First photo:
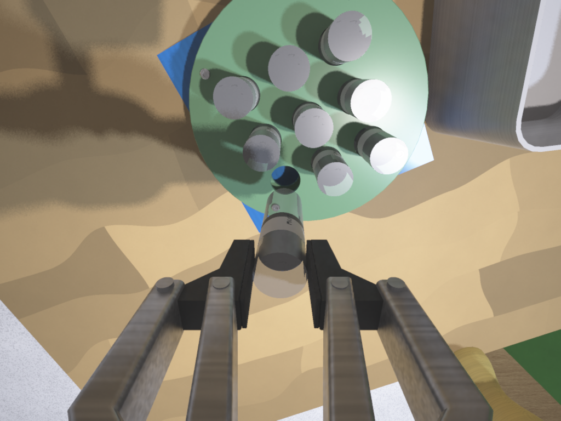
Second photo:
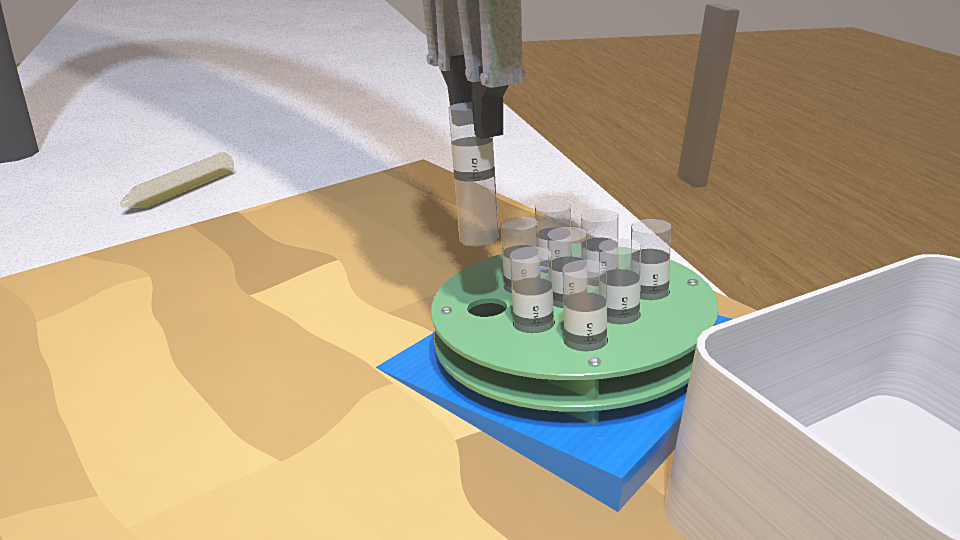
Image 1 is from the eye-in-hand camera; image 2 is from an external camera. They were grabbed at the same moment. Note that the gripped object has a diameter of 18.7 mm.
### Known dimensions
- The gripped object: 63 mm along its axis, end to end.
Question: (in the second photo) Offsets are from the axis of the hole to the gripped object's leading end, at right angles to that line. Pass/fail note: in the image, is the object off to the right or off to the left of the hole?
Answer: Off to the left
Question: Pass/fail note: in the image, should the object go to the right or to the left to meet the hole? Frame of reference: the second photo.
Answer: To the right
